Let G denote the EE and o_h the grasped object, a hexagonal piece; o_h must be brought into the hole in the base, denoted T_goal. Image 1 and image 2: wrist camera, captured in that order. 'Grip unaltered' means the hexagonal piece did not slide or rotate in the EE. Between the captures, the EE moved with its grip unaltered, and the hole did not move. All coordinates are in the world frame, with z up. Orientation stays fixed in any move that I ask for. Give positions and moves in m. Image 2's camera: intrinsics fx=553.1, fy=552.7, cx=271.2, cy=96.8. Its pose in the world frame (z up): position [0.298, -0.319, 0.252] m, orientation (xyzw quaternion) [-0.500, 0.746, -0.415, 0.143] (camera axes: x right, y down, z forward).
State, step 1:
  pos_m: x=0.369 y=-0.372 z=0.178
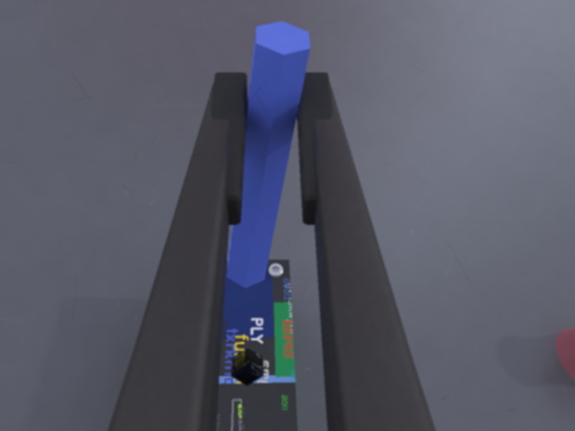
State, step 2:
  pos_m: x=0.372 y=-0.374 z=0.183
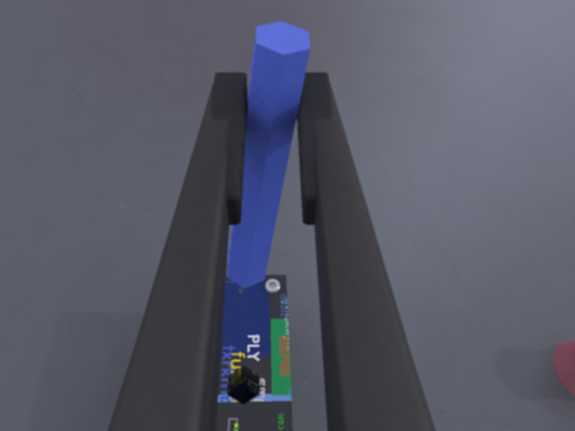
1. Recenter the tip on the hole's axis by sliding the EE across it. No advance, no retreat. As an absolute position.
x=0.374 y=-0.372 z=0.182
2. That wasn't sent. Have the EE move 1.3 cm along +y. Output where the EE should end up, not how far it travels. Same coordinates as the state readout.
x=0.372 y=-0.361 z=0.183
